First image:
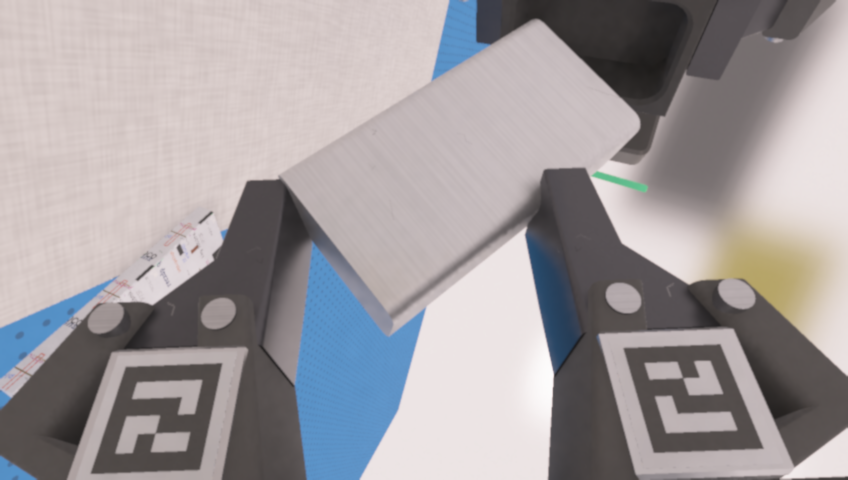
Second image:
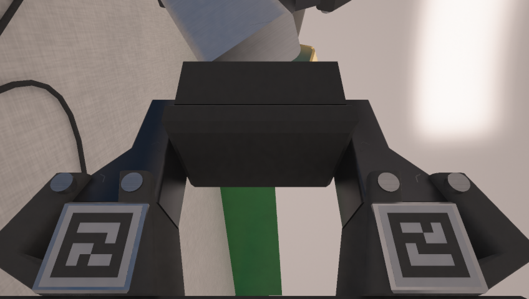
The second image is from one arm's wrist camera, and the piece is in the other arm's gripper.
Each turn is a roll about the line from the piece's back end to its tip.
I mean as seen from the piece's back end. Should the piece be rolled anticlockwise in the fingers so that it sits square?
Yes
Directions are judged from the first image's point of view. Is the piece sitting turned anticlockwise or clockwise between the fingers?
Clockwise
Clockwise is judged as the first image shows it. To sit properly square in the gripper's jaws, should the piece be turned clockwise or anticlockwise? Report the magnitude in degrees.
Anticlockwise, 12°
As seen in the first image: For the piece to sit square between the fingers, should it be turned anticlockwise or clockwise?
Anticlockwise
